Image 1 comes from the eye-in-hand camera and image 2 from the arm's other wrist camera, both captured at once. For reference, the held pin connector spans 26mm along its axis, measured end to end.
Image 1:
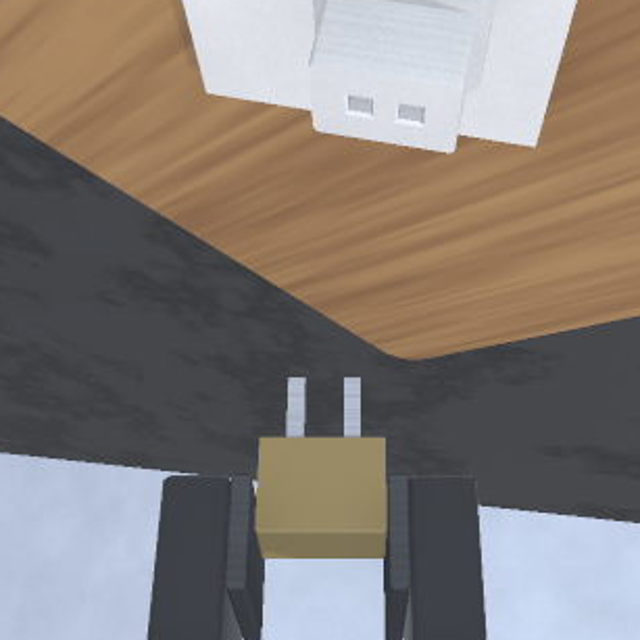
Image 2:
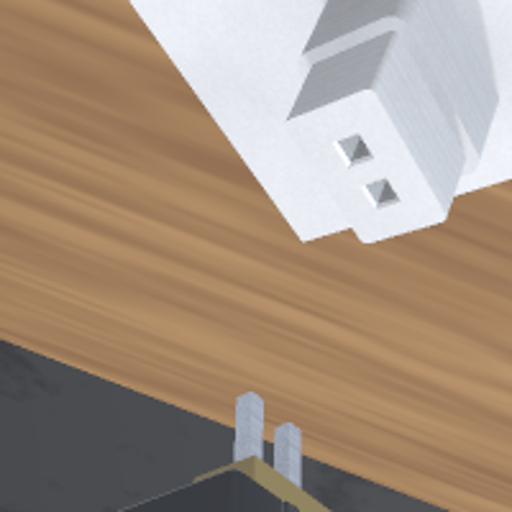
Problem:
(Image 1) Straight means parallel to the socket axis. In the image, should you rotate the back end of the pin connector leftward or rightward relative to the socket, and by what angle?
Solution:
Leftward, 9°
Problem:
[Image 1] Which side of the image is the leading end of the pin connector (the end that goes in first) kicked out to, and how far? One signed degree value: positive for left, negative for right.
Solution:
9°
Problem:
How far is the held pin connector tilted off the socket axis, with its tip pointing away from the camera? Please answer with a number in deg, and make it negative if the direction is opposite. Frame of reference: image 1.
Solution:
14
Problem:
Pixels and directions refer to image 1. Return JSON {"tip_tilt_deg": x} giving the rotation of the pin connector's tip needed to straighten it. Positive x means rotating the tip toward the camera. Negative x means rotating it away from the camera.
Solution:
{"tip_tilt_deg": 14}
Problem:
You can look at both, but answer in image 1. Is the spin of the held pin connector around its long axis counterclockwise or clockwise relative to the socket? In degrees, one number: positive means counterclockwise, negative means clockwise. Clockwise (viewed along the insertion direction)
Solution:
0
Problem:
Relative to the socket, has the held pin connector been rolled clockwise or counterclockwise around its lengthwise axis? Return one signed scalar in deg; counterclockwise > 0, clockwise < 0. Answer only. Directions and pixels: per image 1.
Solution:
0
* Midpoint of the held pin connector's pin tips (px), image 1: [324, 381]
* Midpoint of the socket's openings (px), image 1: [384, 110]
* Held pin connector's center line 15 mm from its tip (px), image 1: [323, 472]
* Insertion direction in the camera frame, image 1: [0.20, -0.96, 0.20]
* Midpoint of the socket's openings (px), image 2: [367, 172]
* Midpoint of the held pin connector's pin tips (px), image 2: [269, 414]
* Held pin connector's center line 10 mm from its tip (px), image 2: [267, 482]
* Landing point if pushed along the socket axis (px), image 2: [365, 172]
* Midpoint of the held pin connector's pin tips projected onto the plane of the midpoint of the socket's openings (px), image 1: [384, 111]
